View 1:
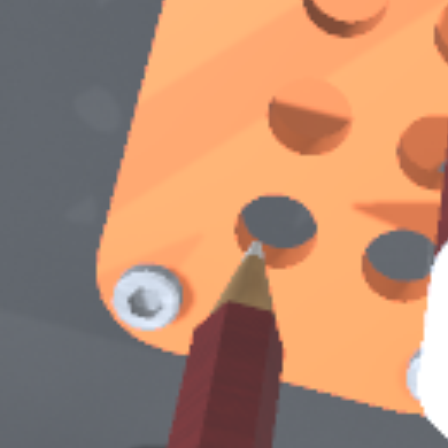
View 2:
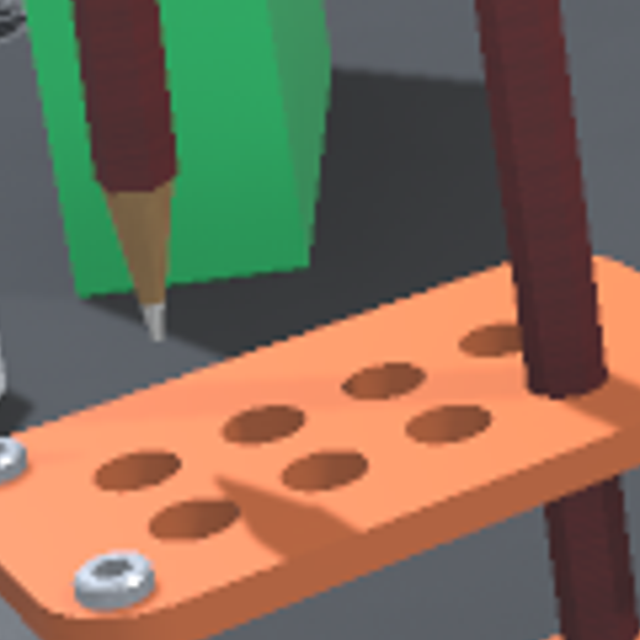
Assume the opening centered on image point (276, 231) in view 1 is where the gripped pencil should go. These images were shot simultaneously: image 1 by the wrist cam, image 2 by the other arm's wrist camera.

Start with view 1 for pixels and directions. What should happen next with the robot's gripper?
Tilt the gripped pencil's tail end 4 deg left, pivoting on its leading end. Shift the gripped pencil 1.3 mm right and 4.2 mm away from the camera. Then slide it straight in.
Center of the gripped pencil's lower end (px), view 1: (256, 244)
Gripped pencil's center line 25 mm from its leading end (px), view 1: (226, 414)
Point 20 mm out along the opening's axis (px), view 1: (240, 351)
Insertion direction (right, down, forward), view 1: [0.00, -0.30, 0.95]
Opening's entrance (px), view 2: (136, 470)
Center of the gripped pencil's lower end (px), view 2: (157, 340)
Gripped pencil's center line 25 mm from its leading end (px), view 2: (123, 68)
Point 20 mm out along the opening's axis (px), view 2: (98, 255)
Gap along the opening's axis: 10.4 mm
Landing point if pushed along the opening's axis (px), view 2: (176, 449)
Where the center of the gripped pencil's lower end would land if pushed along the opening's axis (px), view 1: (274, 188)
